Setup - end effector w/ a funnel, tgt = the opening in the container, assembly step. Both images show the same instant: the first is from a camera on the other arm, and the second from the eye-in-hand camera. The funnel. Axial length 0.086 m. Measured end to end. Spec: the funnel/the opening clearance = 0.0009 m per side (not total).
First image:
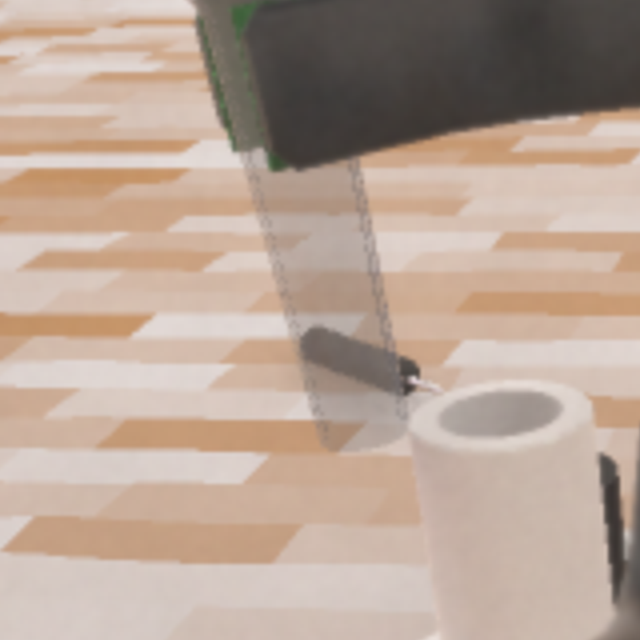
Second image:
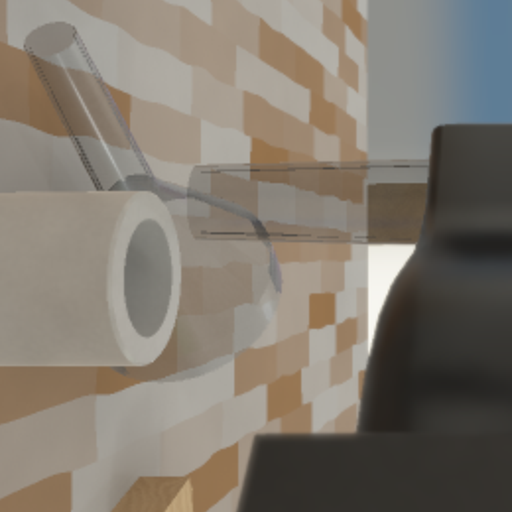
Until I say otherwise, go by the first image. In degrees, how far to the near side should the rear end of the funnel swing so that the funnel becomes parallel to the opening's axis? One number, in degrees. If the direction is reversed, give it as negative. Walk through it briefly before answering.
If it were straight, the funnel would be seen about 68° from end-on
It's seen about 70° from end-on
Its rear end leans 70 - 68 = 2° to the far side, so its tip points to the near side
Answer: 2
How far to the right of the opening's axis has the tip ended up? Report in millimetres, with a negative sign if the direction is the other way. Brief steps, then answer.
Tip at (365, 434), opening at (500, 413)
Gap along the axis ≈ 1.3 mm
Pushed straight in, it lands at (367, 445)
Its miss has a component of 136.4 px left
Scale that way ≈ 9.04 px/mm
Offset = 136.4 / 9.04 = 15.1 mm
Answer: -15.1
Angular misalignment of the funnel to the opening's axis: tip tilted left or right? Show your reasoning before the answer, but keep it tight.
Tip at (365, 434)
20 mm back along its center line: (324, 258)
If it were straight, that would be at (336, 258)
The difference has a component of 12.5 px left
At about 9.69 px/mm, that's 12.5 / 9.69 = 1.3 mm
Its rear end leans asin(1.3 / 20) = 4° that way, so its tip points right
Answer: Right
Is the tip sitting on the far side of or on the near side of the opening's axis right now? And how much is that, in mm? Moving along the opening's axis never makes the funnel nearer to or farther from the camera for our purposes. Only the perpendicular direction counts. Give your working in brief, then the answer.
The first image: tip at (365, 434), opening at (500, 413)
The second image: tip at (197, 202), opening at (149, 277)
Let g be the gap along the axis, d the offset away from the first image's camera, and s the offset to the right in the first image
s ≈ -15.1 mm
In the first image it looks -0.7 mm out along the axis: 0.93 g + 0.37 d + 0.01 s = -0.7
In the second image it looks -10.0 mm across the axis (down is positive): 0.93 d + 0.38 s = -10.0
Solving: g = 1.2 mm, d = -4.6 mm
Answer: Near side, 4.6 mm
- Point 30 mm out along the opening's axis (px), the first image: (467, 150)
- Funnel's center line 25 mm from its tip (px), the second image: (385, 202)
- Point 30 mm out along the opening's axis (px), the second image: (395, 276)
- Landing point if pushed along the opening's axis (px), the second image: (188, 202)
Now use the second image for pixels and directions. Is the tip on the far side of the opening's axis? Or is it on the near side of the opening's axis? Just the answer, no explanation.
Far side
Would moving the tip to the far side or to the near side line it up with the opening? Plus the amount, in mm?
Near side, 12.6 mm
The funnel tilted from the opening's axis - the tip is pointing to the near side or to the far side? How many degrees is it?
Near side, 4°
